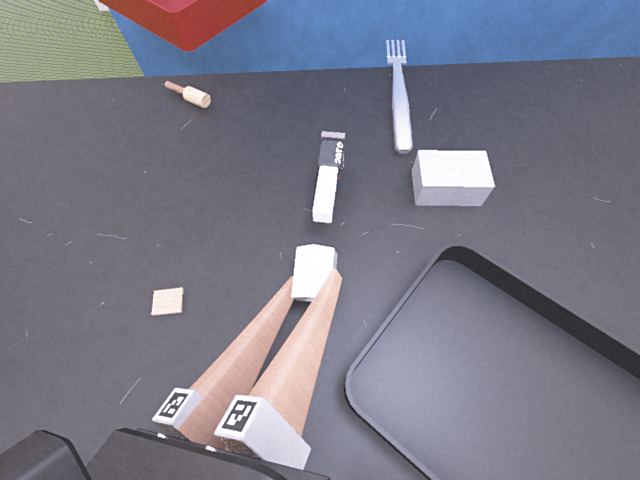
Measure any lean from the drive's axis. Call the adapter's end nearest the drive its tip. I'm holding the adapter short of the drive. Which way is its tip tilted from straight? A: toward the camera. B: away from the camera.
A
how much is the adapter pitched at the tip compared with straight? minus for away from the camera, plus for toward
+10.8°
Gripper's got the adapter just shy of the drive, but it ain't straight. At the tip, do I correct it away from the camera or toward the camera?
Away
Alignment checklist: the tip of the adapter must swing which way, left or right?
right
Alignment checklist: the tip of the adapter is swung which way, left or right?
left
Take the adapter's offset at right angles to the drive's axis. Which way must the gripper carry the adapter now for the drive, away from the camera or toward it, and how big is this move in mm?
Toward the camera, 5 mm.
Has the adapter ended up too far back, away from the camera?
Yes
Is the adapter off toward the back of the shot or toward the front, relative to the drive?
Toward the back
